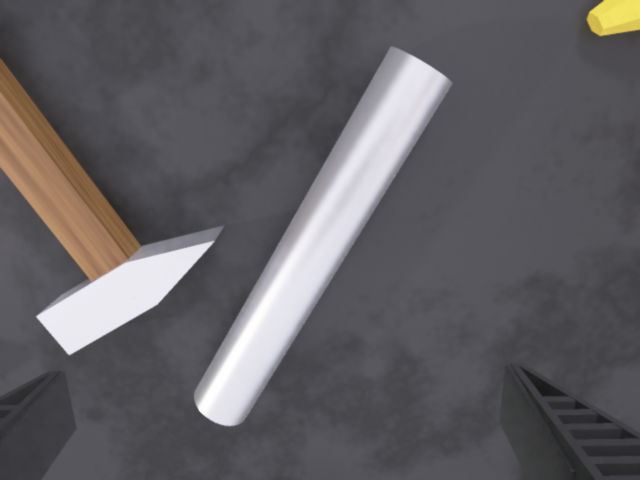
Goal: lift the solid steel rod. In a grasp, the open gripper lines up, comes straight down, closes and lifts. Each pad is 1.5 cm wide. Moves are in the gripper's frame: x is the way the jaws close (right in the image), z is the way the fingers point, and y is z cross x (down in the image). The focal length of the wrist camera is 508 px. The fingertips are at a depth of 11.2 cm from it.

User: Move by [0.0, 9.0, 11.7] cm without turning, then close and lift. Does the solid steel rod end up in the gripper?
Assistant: No
